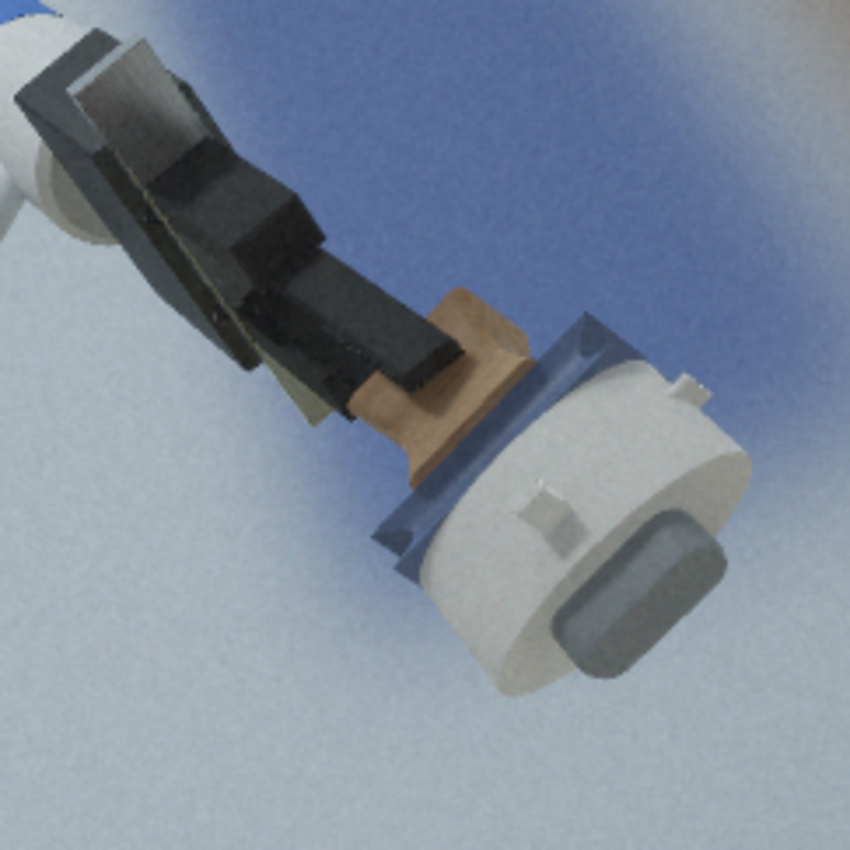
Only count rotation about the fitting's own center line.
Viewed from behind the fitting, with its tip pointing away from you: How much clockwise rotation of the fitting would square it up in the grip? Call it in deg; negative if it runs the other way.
-16
